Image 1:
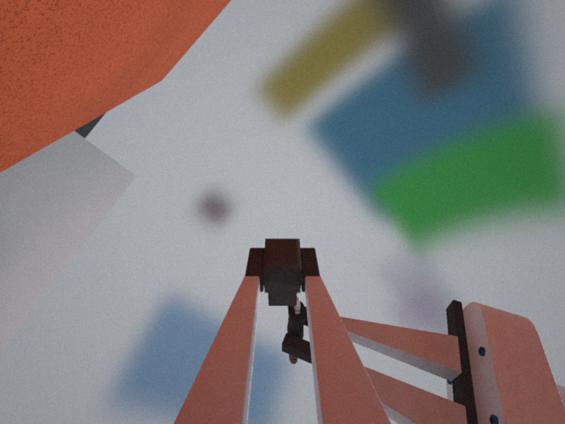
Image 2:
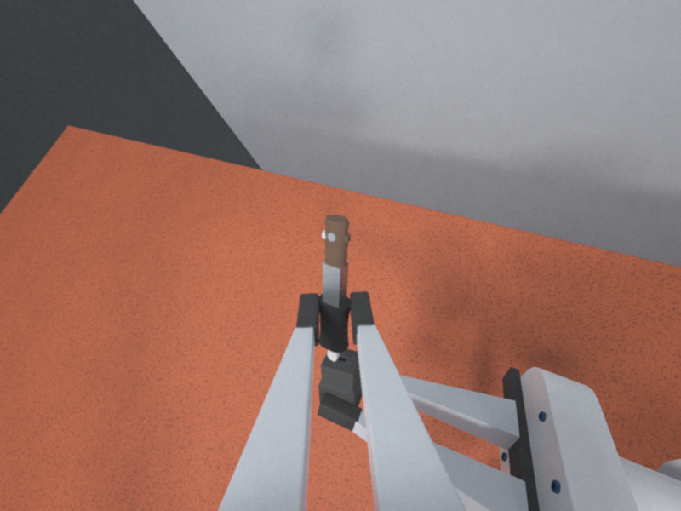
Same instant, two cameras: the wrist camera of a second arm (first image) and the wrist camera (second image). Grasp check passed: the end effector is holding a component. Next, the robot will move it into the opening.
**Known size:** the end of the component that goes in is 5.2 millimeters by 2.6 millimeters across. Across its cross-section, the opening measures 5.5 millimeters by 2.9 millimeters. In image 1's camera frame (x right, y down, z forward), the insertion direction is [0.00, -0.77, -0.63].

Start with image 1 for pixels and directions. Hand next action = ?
Tilt the component's back end 3° farther from the camera, pivoting on its tip. Turn it 9° counterclockwise, as seen from its back end. Move the component 9.2 mm left and 1.5 mm closer to the camera. Then slide it straight in.

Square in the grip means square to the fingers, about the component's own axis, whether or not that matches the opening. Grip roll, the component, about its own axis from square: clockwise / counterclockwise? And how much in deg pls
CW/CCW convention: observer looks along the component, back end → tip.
clockwise, 31°
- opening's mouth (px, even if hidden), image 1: (282, 291)
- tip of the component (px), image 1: (297, 298)
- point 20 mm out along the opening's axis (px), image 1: (282, 310)
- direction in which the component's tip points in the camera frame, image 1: [0.01, -0.80, -0.60]
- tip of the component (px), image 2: (333, 359)
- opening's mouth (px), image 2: (341, 358)
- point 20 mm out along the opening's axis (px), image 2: (341, 331)
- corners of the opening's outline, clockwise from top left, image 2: (337, 355), (347, 358), (345, 362), (335, 359)
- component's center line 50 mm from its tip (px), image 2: (335, 278)
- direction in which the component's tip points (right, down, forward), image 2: [-0.03, 0.86, 0.51]
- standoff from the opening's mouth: 8.6 mm
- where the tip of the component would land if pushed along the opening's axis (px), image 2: (333, 371)
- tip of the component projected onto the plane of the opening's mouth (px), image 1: (298, 290)

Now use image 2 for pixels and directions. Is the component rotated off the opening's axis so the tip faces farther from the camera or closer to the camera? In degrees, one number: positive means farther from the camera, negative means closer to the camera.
0

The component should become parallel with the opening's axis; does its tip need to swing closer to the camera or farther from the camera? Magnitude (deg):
0°
